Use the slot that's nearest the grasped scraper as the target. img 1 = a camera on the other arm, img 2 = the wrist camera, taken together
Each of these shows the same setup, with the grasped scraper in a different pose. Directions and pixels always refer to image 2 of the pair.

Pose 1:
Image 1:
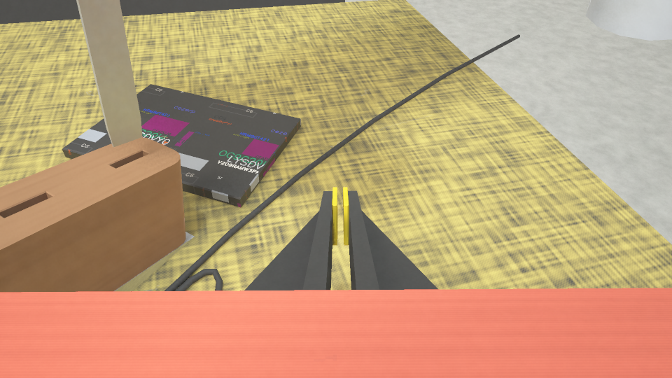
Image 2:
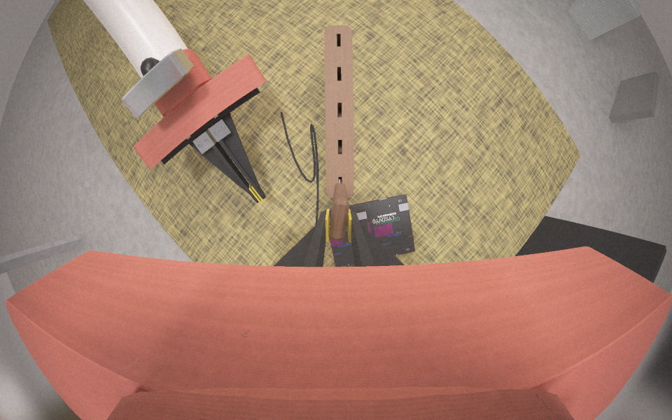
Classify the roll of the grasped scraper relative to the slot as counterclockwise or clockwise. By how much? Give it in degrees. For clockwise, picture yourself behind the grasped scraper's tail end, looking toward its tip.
clockwise, 9°

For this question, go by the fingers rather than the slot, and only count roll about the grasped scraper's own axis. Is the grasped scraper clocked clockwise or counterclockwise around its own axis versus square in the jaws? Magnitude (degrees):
clockwise, 9°

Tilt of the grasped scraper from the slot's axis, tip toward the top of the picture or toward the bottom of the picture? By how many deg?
down, 3°
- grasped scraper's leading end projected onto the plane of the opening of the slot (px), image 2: [338, 183]

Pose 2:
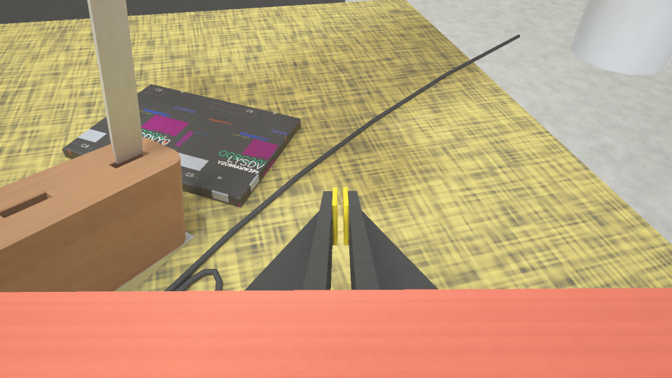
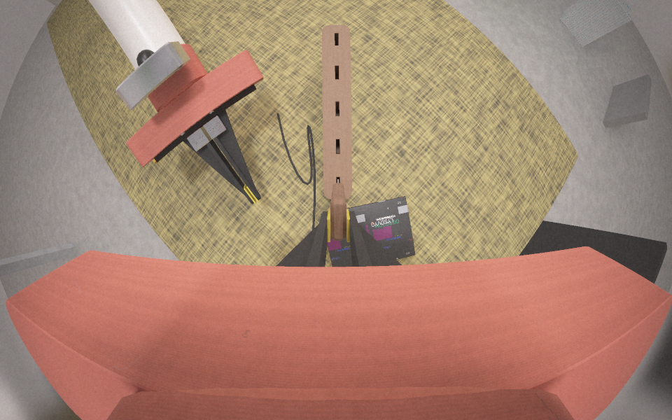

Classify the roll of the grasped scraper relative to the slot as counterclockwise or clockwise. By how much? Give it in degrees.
0°

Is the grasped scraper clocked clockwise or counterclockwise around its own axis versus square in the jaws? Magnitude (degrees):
0°

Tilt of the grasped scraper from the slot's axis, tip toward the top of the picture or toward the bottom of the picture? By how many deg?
0°
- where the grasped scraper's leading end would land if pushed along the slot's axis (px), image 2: [338, 184]
